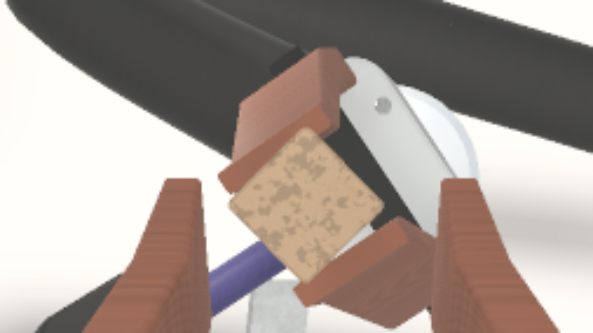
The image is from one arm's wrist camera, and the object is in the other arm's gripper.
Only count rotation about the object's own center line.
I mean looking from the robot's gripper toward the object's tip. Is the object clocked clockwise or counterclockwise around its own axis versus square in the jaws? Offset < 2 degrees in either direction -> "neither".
Clockwise
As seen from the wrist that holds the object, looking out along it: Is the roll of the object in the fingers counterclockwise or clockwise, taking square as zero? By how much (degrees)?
Clockwise, 11 degrees
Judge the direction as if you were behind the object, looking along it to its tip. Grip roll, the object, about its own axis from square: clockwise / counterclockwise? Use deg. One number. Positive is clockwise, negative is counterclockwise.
11
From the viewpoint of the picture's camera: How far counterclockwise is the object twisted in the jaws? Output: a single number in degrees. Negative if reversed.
11
